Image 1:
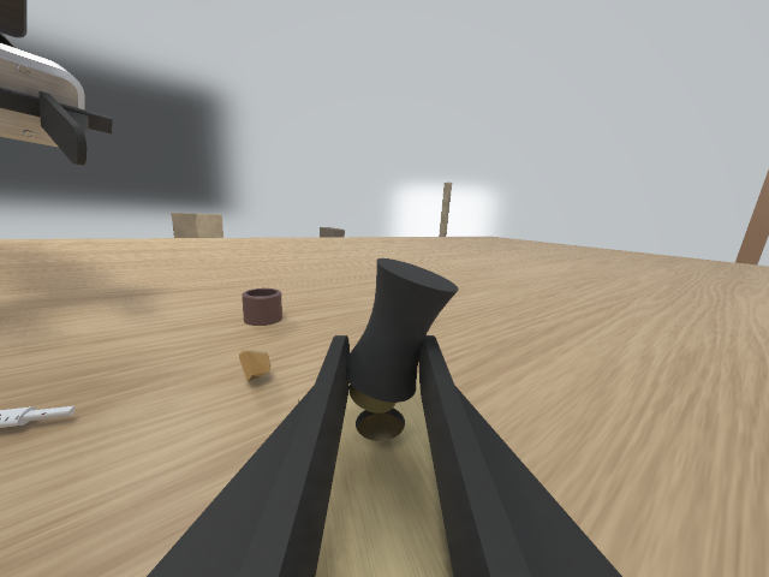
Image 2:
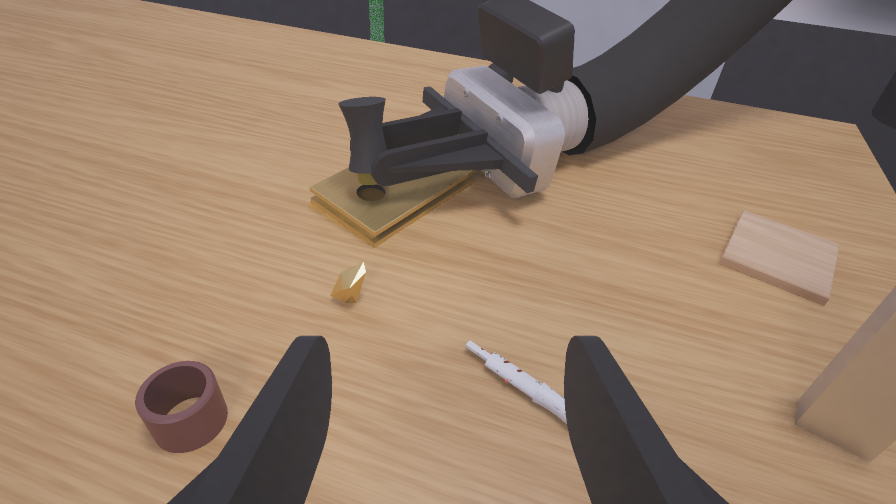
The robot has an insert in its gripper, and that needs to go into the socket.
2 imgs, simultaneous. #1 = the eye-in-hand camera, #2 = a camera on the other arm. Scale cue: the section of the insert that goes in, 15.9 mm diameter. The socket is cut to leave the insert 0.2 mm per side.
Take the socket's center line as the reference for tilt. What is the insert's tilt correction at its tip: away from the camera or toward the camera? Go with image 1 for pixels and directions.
The tip needs 2° toward the camera.

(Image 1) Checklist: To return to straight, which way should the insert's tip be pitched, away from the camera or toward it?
The tip should be pitched 2° toward the camera.

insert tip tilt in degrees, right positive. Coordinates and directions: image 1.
-19

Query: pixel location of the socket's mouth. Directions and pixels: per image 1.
(380, 422)

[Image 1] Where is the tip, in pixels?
(371, 395)

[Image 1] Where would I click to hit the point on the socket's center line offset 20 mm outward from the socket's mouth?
(378, 368)

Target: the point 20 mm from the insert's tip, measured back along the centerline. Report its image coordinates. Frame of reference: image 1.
(391, 342)

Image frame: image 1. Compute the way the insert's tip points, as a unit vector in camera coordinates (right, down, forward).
[-0.31, 0.91, 0.27]

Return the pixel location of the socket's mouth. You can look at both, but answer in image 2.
(371, 192)

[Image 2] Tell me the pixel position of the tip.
(373, 180)

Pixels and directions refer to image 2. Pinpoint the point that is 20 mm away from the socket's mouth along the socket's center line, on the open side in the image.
(371, 162)

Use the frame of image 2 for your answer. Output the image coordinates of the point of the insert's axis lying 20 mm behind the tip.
(368, 144)

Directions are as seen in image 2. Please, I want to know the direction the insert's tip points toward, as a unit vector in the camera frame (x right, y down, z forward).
[0.07, 0.89, 0.45]

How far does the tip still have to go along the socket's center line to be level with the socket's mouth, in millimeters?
10.0 mm

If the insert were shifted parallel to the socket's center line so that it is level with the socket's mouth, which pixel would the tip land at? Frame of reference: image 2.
(372, 194)

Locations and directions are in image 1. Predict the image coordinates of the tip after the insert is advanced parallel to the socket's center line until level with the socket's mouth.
(372, 421)

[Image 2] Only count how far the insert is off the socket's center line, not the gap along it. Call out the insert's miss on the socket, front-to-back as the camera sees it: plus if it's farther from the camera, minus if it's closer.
-2.3 mm

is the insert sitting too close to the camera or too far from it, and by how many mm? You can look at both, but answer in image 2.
too close to the camera, 2.3 mm

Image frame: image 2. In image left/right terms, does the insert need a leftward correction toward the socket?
Yes

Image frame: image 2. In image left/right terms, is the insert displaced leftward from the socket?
No
